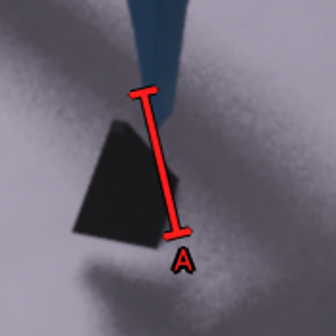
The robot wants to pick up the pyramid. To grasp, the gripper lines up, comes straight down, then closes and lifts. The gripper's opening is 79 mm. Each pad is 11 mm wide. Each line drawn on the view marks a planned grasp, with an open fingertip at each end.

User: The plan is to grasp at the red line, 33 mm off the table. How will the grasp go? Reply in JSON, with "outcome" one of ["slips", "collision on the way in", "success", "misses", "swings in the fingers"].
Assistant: {"outcome": "slips"}
